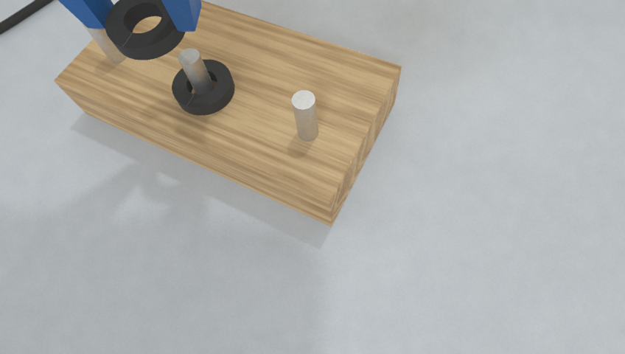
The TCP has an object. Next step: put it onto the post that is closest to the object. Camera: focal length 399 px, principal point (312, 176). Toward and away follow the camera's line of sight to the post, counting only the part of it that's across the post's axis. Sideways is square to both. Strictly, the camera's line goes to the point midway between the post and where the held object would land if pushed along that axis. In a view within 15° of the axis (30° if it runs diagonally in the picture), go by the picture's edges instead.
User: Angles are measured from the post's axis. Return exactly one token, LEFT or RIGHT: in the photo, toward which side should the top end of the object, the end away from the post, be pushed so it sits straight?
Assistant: RIGHT
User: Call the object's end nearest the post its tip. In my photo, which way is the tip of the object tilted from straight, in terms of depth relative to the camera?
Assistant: Away from the camera
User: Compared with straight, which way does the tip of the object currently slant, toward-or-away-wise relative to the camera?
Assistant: Away from the camera
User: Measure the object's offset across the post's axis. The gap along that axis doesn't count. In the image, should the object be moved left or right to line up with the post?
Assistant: Right
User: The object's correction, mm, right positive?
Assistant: 6 mm
